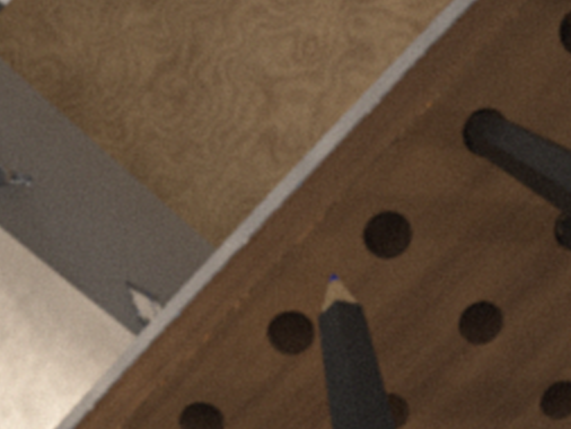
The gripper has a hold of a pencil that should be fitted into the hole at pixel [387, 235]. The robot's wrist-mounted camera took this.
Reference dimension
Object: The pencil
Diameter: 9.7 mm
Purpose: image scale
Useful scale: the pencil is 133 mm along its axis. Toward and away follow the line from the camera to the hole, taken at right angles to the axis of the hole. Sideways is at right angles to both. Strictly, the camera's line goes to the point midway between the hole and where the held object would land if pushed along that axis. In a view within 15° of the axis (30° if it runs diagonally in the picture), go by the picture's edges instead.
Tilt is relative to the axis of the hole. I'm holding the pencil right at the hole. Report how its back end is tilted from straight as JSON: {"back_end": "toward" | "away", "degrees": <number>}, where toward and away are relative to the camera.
{"back_end": "away", "degrees": 2}

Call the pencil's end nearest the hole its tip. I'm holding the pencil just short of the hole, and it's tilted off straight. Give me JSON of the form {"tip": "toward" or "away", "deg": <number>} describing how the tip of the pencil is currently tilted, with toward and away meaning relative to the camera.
{"tip": "toward", "deg": 2}

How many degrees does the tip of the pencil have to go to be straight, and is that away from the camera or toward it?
2°, away from the camera

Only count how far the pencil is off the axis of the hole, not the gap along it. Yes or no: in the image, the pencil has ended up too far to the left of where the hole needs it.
Yes

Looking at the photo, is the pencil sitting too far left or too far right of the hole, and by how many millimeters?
Too far left, 14 mm

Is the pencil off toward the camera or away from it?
away
